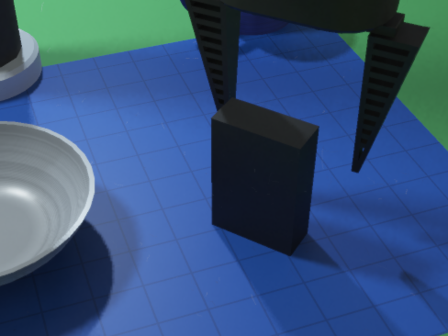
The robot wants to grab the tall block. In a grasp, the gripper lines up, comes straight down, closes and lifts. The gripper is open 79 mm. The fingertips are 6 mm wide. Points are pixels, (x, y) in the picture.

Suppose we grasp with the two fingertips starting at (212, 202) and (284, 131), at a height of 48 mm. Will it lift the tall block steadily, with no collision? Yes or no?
Yes
